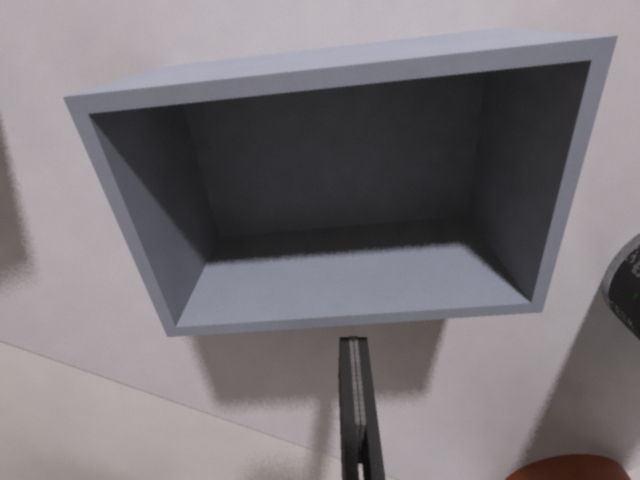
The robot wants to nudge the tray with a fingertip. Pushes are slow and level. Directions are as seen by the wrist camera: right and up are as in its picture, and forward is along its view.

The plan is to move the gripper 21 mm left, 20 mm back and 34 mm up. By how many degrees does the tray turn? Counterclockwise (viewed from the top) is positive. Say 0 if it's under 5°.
-18

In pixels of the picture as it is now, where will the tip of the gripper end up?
[290, 266]

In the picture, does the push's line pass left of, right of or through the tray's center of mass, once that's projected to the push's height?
Left of it

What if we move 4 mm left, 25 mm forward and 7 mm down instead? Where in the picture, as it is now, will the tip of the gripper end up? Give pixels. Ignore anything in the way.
[338, 355]

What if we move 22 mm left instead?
[290, 355]
